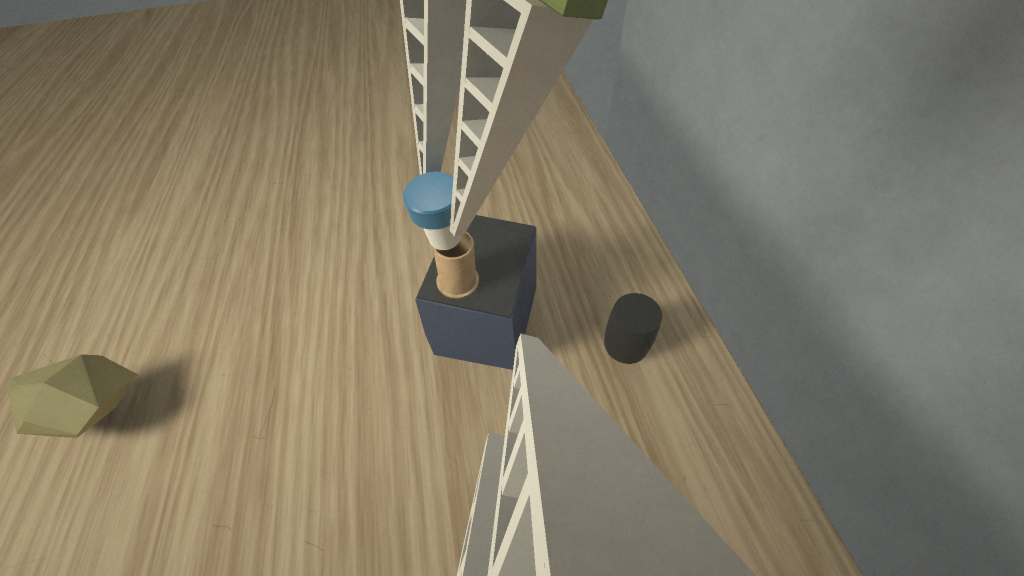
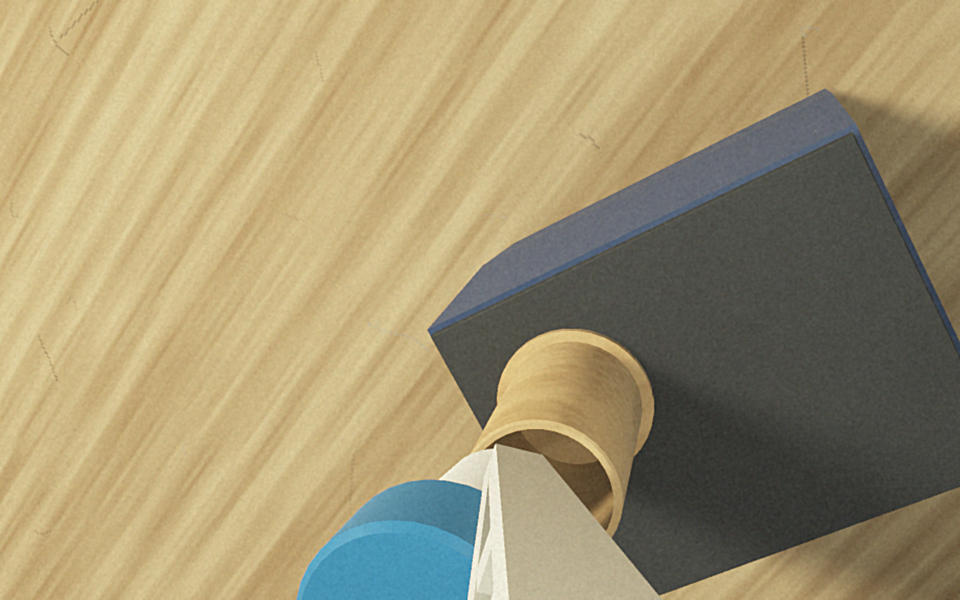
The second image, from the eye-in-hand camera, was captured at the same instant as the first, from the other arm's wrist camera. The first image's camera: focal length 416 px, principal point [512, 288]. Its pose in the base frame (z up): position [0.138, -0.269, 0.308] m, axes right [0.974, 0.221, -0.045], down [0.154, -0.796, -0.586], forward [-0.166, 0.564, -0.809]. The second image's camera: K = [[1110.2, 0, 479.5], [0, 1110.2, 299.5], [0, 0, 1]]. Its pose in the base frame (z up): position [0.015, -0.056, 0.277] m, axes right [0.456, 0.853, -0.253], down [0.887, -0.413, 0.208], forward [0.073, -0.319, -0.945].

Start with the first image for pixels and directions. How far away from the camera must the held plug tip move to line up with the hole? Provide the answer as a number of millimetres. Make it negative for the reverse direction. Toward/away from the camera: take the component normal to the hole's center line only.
2

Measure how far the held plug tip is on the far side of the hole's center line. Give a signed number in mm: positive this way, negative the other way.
-2

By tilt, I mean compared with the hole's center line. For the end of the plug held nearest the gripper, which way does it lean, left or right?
left

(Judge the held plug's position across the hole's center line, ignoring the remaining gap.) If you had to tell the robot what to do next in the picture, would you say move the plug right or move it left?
I'd say move it right.

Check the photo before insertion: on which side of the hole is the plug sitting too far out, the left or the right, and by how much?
The left, 4 mm

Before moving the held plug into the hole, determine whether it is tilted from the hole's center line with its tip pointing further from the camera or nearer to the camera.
further
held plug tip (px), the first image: [445, 237]
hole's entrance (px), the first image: [453, 243]
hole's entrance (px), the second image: [540, 496]
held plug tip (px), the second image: [502, 509]
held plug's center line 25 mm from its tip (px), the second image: [446, 592]
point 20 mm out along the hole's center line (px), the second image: [515, 562]
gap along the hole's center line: 8 mm
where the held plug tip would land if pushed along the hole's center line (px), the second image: [512, 486]
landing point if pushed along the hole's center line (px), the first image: [446, 246]
